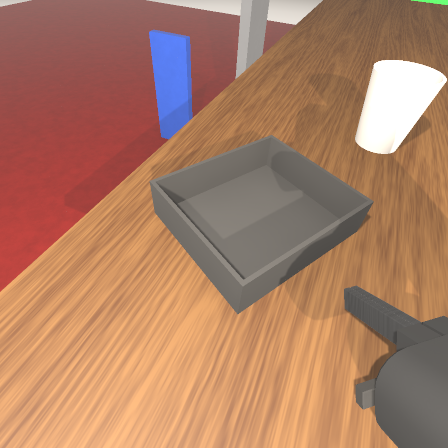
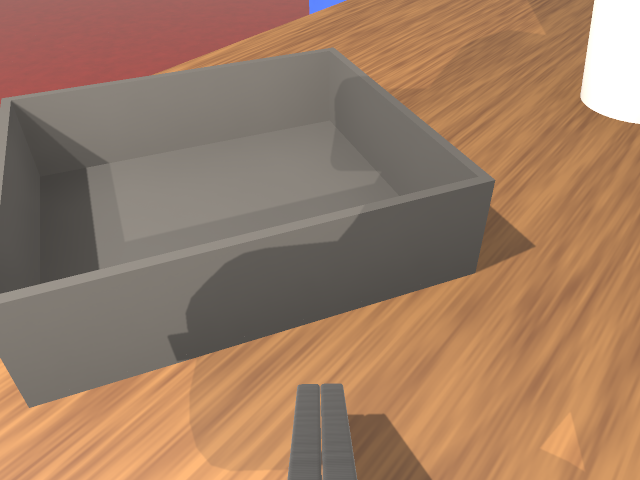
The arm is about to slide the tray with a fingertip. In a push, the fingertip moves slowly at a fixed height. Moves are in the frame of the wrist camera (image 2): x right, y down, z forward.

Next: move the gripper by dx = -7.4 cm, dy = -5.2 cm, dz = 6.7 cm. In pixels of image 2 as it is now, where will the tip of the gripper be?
(130, 228)

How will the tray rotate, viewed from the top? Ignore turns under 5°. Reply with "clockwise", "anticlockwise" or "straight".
clockwise
